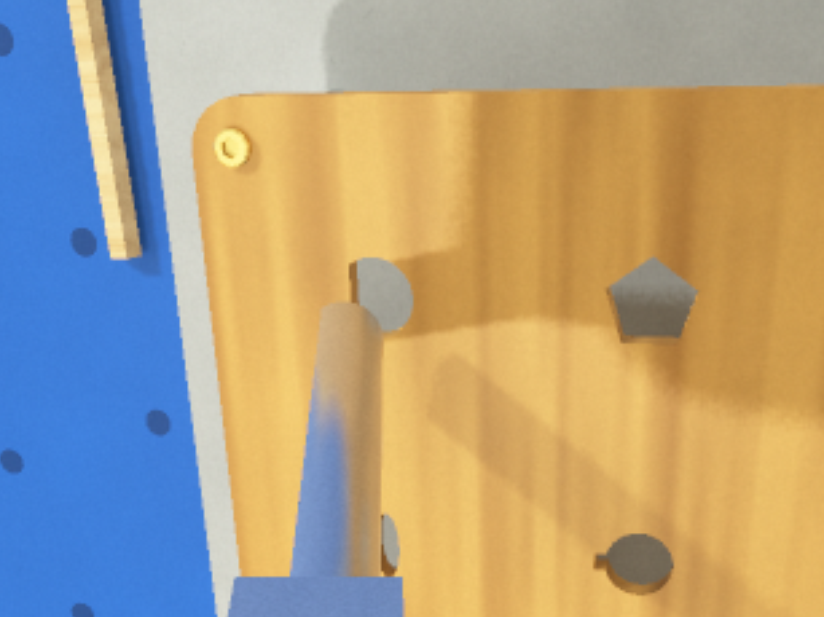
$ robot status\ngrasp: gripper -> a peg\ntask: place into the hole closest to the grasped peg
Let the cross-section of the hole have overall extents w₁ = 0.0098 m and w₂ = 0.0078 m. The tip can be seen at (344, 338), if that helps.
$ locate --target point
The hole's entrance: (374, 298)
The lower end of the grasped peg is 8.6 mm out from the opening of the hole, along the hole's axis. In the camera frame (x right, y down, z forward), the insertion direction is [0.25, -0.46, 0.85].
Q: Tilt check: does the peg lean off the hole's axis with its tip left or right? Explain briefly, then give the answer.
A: Tip at (344, 338)
50 mm back along its center line: (327, 572)
If it were straight, that would be at (162, 501)
The difference has a component of 151.8 px right
At about 11.28 px/mm, that's 151.8 / 11.28 = 13.5 mm
Its tail end leans asin(13.5 / 50) = 16° that way, so its tip points left
=> left
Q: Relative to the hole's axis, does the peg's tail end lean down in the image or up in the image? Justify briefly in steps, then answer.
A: Tip at (344, 338)
50 mm back along its center line: (327, 572)
If it were straight, that would be at (162, 501)
The difference has a component of 64.5 px down in the image
At about 10.94 px/mm, that's 64.5 / 10.94 = 5.9 mm
Its tail end leans asin(5.9 / 50) = 7° that way, so its tip points up in the image
=> down
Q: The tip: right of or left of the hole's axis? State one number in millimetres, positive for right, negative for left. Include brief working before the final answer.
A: Tip at (344, 338), hole at (374, 298)
Gap along the axis ≈ 8.6 mm
Pushed straight in, it lands at (366, 319)
Its miss has a component of 8.3 px left
Scale that way ≈ 7.93 px/mm
Offset = 8.3 / 7.93 = 1.0 mm
=> -1.0
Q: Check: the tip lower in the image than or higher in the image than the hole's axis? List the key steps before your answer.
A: Tip at (344, 338), hole at (374, 298)
Gap along the axis ≈ 8.6 mm
Pushed straight in, it lands at (366, 319)
Its miss has a component of 21.9 px down in the image
Scale that way ≈ 8.23 px/mm
Offset = 21.9 / 8.23 = 2.7 mm
=> lower
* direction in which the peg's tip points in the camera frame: [-0.02, -0.58, 0.82]
